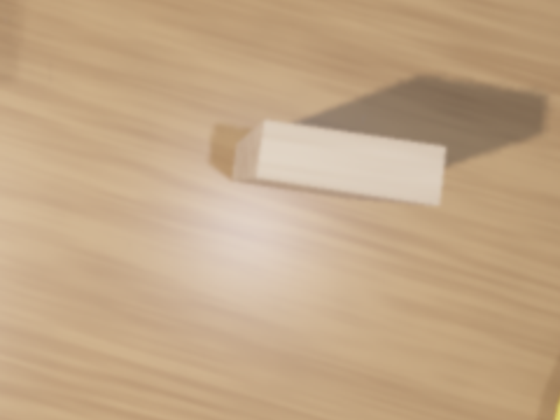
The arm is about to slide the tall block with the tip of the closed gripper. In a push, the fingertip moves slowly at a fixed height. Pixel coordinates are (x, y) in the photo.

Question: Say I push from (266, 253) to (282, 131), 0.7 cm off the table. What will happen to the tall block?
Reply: It slides, and turns clockwise by about 65° (seen from above).
